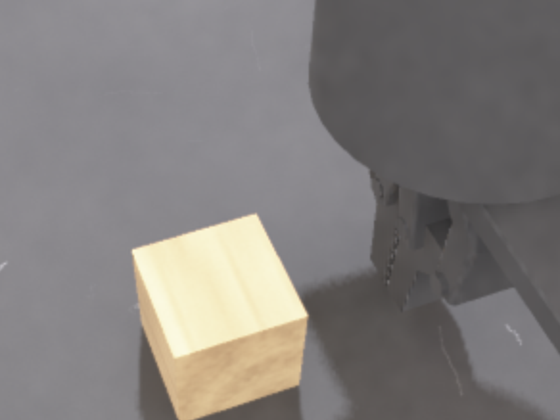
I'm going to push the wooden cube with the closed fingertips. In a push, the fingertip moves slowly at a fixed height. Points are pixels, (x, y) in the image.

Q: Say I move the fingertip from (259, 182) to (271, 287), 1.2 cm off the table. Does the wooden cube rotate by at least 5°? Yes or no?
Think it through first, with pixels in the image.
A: In the image, it goes mostly down.
The center of mass is at (217, 319). Projected to the push's height, it's at (217, 325).
The push's line passes right of the center of mass.
Pushing down, right of the center of mass, turns it clockwise.
Answer: Yes
